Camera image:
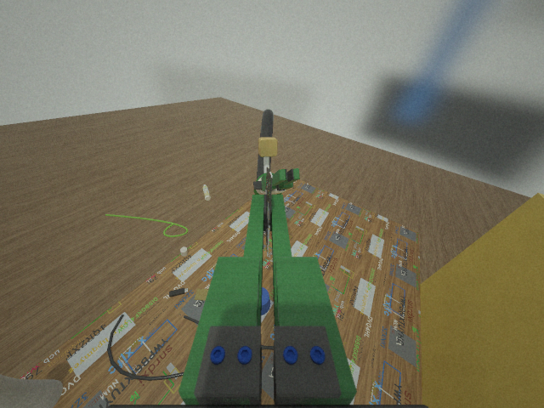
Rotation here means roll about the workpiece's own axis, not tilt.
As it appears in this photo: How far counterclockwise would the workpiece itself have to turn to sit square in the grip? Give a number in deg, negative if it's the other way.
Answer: 2.7
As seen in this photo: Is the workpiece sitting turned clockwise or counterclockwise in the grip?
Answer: clockwise
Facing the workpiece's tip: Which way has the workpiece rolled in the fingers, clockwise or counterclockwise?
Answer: counterclockwise
